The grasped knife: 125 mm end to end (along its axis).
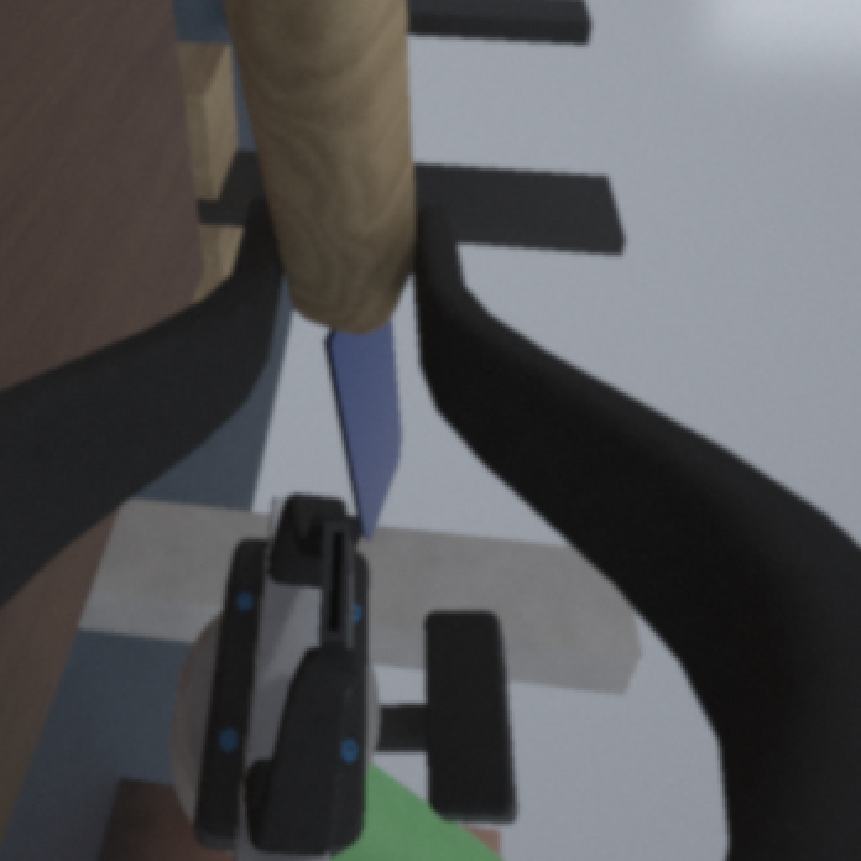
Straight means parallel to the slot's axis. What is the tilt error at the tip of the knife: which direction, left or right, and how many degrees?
Right, 4°
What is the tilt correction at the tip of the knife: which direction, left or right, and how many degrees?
Left, 4°
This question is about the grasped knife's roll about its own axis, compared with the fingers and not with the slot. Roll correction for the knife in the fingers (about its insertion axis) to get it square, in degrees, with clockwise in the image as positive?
-20°
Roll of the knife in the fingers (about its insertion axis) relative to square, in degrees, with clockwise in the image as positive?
20°
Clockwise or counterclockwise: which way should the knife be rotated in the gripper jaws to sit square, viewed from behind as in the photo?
Counterclockwise
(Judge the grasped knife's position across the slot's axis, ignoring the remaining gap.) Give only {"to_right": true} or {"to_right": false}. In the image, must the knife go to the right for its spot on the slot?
{"to_right": false}
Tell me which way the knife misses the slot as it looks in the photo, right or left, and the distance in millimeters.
Right, 11 millimeters
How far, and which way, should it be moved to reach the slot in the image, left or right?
11 mm left
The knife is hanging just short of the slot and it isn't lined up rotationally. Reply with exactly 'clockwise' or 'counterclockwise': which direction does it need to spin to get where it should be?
counterclockwise
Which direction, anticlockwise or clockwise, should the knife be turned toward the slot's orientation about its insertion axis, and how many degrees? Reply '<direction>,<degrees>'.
anticlockwise,20
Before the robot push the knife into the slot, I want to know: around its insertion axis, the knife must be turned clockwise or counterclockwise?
Counterclockwise
